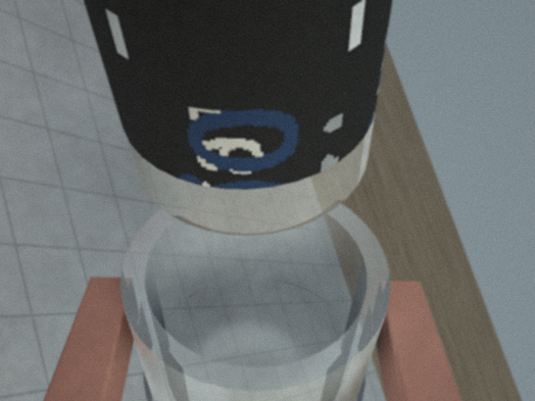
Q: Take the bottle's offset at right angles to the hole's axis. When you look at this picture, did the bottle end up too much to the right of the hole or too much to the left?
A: left
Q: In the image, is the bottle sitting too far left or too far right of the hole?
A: Left
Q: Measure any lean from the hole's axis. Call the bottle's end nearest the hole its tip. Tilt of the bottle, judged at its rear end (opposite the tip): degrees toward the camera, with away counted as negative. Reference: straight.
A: 3°
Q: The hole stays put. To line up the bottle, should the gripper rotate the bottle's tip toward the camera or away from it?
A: Rotate the tip 3° toward the camera.
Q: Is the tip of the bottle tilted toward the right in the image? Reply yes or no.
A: yes
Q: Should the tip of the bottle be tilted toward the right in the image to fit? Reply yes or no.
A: no
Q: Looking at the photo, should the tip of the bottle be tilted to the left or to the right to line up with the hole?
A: To the left.
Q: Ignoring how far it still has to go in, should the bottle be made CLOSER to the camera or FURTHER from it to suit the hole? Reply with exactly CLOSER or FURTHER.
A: CLOSER
